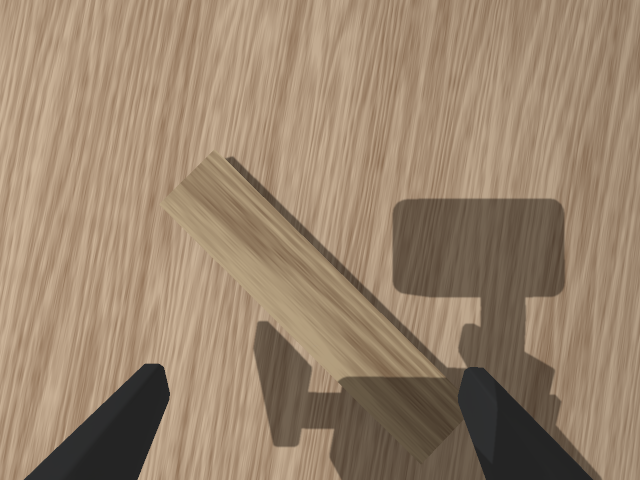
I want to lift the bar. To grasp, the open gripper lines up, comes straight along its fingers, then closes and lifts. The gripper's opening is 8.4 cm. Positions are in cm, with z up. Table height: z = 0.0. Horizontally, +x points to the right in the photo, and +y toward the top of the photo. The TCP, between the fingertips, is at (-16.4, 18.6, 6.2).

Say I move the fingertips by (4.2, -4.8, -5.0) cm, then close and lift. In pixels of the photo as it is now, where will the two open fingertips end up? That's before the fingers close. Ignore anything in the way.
(314, 443) and (505, 445)

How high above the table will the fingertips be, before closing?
1.2 cm

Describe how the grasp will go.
It slips out of the fingers as they lift.
